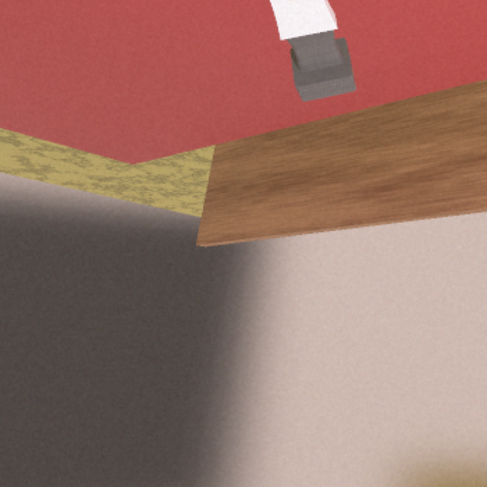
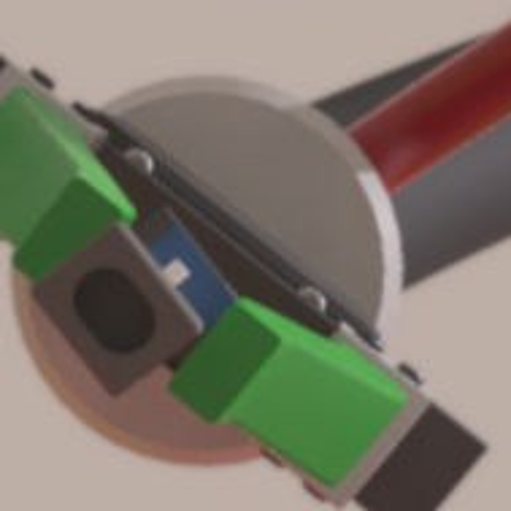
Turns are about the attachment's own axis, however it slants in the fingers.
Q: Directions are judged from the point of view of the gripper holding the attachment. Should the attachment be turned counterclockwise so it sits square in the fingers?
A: no
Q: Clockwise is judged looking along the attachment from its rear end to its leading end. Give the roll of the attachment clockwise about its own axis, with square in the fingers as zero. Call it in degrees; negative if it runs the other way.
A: -13
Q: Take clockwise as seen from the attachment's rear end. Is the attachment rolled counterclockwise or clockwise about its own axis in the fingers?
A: counterclockwise
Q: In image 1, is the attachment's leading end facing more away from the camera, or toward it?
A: away
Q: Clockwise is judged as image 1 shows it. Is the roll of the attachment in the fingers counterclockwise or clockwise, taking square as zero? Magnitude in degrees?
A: 13° counterclockwise
